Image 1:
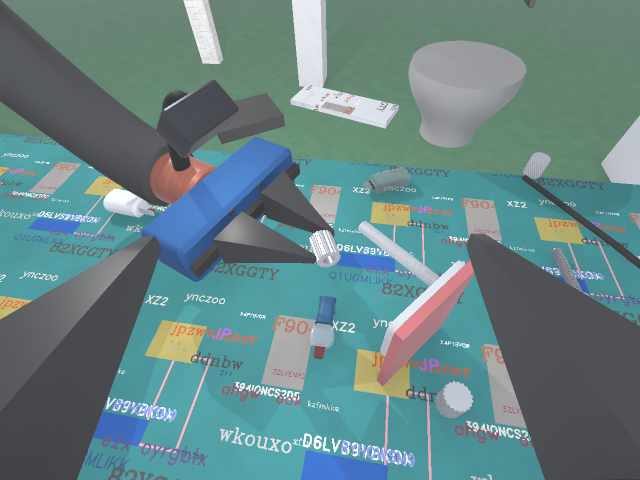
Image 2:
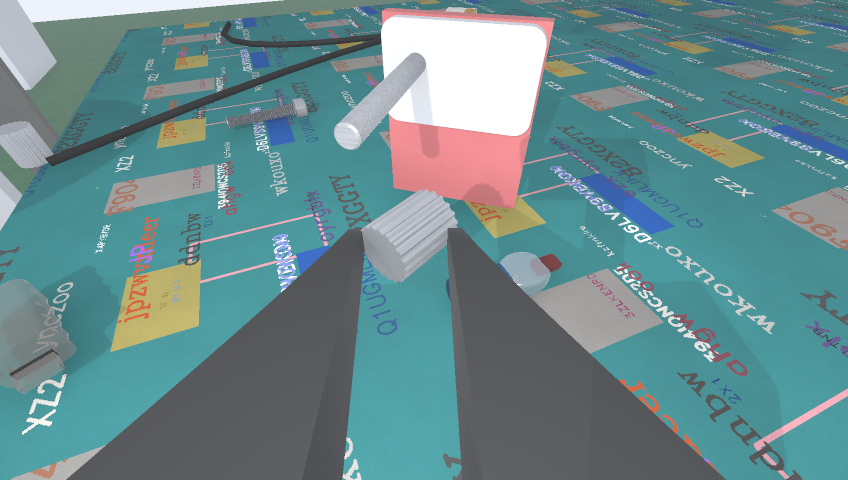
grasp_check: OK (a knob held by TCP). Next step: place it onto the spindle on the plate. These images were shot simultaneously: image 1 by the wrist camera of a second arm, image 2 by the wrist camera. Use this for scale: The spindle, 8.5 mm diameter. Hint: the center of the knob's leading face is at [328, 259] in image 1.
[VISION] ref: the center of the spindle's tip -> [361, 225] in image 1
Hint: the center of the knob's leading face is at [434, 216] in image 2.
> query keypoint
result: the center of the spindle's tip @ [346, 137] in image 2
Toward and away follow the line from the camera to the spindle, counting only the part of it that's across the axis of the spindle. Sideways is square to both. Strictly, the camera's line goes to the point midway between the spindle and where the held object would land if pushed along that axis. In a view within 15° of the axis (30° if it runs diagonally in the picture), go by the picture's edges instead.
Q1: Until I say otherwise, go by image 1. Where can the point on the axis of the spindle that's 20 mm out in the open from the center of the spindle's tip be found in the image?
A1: [342, 210]
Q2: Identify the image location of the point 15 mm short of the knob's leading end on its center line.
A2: [323, 244]
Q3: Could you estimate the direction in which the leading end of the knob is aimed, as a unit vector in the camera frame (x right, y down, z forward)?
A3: [0.28, 0.75, -0.60]
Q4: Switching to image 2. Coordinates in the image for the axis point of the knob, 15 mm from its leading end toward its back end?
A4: [399, 242]
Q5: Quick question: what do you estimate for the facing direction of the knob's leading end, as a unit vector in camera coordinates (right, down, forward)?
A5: [0.67, -0.53, 0.52]
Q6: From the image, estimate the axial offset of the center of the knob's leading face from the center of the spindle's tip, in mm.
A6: 3.9
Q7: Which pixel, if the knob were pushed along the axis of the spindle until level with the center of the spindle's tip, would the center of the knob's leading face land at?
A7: [437, 208]
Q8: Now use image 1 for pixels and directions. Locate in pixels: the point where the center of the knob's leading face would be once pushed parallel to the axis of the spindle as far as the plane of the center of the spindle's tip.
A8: [332, 263]
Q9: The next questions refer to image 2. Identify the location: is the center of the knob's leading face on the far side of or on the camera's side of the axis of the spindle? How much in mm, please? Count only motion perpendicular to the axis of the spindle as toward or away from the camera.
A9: 2.4 mm to the far side
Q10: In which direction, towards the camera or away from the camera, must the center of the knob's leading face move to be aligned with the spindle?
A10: towards
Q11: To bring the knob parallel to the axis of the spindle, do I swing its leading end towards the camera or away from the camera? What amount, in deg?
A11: 14° away
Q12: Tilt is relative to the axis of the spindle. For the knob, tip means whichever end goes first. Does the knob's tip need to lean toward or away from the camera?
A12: It needs to lean away from the camera.
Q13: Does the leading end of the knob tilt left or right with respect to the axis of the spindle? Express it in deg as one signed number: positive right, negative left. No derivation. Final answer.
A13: 21
